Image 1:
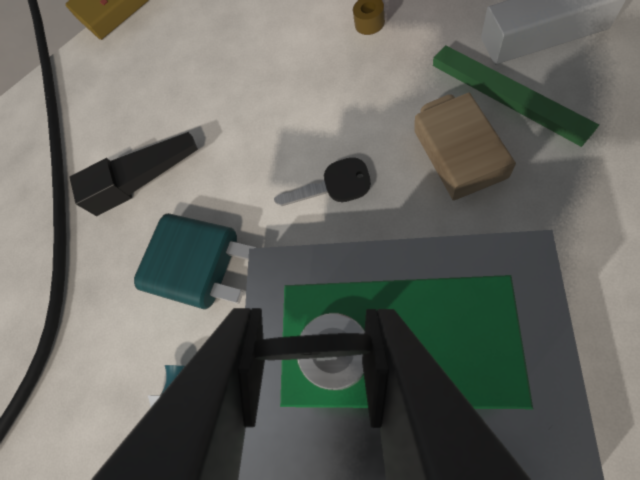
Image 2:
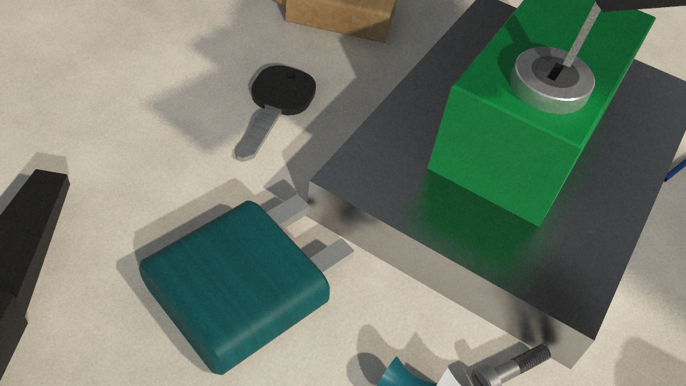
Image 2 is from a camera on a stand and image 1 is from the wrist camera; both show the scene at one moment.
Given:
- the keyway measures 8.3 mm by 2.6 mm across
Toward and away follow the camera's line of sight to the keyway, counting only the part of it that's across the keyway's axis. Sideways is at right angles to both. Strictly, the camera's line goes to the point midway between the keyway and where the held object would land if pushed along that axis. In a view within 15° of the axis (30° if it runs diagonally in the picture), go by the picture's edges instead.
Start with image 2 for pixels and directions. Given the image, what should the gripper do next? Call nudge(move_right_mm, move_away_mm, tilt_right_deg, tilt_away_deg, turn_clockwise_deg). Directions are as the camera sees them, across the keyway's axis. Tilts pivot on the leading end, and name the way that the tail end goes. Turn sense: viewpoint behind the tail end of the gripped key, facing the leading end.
nudge(-2.1, 1.9, -3, -7, 3)
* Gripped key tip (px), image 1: [324, 356]
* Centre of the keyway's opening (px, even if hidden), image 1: [332, 350]
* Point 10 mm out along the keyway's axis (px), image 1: [326, 346]
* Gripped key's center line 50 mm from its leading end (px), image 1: [309, 344]
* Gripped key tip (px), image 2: [567, 64]
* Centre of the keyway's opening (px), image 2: [555, 71]
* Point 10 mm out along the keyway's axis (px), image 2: [567, 44]
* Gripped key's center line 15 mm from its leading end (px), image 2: [591, 17]
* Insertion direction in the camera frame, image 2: [-0.10, 0.63, 0.77]
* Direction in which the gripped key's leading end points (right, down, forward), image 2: [-0.20, 0.68, 0.70]
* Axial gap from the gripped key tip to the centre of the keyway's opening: 5.2 mm
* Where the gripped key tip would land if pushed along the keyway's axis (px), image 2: [560, 78]
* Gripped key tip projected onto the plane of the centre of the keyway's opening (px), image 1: [327, 357]
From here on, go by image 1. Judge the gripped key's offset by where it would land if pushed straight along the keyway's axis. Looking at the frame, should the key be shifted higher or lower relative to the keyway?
Higher
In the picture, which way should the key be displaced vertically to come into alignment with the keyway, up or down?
Up
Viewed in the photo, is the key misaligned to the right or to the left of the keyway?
Left
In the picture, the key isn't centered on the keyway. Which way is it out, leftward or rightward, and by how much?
Leftward, 1.6 mm
